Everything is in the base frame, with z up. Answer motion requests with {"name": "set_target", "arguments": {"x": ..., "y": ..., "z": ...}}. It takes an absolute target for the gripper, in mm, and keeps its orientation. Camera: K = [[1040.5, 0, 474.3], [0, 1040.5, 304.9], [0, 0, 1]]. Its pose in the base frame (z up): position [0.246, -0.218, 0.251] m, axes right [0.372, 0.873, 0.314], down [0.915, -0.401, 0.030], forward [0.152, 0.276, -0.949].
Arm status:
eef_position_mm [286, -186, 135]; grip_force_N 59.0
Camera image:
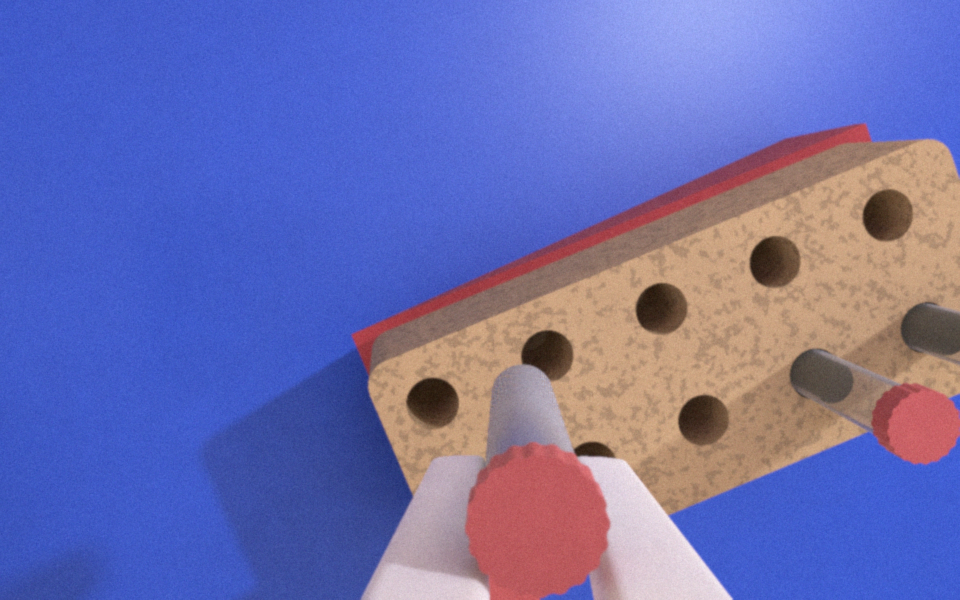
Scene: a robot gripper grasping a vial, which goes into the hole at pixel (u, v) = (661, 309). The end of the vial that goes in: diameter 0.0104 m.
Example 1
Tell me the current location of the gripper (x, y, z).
[286, -186, 135]

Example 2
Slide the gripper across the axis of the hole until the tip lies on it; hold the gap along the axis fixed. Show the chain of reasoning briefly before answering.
Now at [286, -186, 135]
Move by [5, 34, 9]
x: 286 + 5 = 291
y: -186 + 34 = -152
z: 135 + 9 = 144
So: {"name": "set_target", "arguments": {"x": 291, "y": -152, "z": 144}}

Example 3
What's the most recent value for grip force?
59.0 N
